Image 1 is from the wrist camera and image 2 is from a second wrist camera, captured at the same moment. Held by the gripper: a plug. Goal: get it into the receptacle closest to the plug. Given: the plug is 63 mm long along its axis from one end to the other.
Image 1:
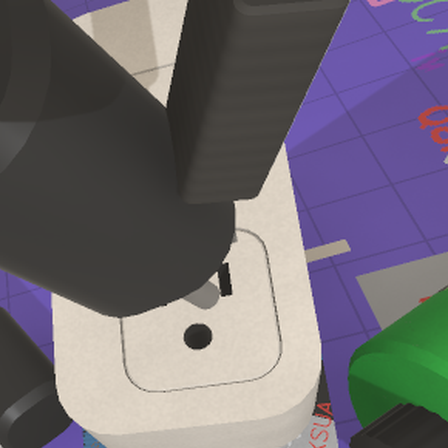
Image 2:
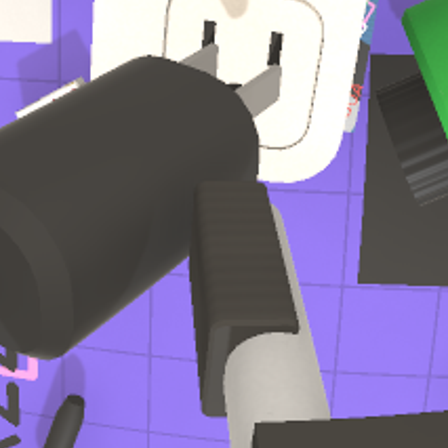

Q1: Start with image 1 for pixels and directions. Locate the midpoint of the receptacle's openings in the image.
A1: (194, 308)
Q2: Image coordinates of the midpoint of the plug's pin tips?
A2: (203, 267)
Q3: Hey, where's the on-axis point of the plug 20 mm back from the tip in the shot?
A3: (142, 227)
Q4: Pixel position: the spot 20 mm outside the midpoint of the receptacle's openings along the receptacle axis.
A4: (180, 264)
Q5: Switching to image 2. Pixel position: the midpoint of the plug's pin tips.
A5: (243, 96)
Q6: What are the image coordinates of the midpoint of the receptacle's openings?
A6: (238, 68)
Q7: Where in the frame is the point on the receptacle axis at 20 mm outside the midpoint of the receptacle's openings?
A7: (217, 117)
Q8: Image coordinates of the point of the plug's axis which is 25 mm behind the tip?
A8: (156, 155)
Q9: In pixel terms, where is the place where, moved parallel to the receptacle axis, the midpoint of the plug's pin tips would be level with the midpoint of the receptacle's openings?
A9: (257, 63)
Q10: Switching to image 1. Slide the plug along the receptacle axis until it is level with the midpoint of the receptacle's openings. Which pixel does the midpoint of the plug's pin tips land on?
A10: (210, 297)
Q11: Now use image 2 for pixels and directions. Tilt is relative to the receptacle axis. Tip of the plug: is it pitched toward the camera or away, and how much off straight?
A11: Toward, 7°
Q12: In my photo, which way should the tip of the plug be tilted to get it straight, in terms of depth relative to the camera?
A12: Away from the camera
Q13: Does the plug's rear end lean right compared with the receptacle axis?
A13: no
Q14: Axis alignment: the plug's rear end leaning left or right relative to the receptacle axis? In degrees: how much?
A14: 21° left
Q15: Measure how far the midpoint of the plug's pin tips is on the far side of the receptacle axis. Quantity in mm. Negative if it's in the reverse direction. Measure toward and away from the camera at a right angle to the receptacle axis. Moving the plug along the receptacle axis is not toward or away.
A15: -2.5
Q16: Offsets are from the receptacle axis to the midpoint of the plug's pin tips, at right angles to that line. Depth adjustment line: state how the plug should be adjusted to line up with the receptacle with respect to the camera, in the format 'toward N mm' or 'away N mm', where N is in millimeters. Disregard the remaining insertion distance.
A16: away 2.5 mm
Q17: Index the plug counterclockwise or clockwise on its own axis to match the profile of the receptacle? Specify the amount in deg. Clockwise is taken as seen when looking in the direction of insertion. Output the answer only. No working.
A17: 2° clockwise
